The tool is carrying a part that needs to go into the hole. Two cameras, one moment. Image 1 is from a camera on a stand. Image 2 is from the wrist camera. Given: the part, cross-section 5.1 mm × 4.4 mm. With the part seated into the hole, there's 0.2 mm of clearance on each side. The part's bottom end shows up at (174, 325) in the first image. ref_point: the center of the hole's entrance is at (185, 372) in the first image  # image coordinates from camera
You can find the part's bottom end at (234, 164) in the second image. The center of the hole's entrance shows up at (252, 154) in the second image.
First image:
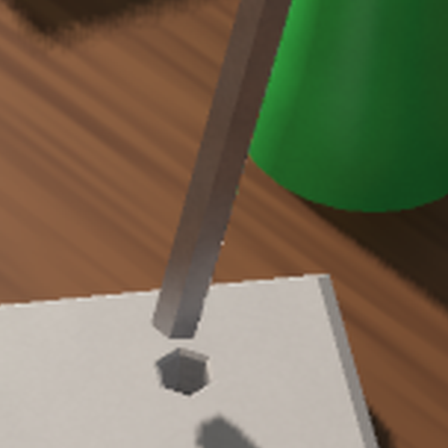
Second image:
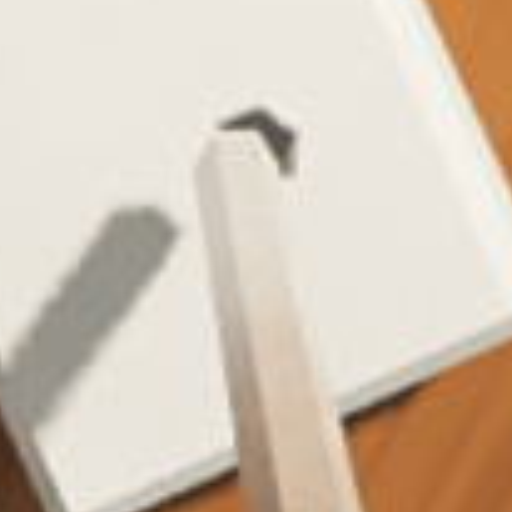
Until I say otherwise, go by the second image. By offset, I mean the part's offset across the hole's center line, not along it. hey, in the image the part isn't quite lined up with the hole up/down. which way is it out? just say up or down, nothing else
up

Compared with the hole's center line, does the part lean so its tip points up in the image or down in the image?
up

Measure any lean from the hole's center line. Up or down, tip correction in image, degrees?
Down 7°

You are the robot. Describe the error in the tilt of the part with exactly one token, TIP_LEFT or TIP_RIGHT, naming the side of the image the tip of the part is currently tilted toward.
TIP_LEFT

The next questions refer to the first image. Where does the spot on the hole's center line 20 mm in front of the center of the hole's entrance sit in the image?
(197, 239)

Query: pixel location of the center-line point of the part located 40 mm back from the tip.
(262, 12)

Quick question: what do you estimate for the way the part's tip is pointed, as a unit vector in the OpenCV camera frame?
[-0.16, 0.74, 0.65]

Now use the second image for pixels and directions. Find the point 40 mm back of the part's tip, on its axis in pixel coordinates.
(301, 502)

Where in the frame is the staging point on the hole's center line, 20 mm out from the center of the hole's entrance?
(232, 250)

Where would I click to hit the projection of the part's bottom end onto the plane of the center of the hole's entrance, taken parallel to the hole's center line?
(241, 132)

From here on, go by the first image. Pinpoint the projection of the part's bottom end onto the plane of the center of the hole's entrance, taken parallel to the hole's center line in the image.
(170, 373)

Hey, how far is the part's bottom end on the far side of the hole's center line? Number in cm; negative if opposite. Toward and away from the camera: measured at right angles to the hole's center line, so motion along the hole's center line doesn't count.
-0.04

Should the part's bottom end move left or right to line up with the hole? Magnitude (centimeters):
right, 0.15 cm
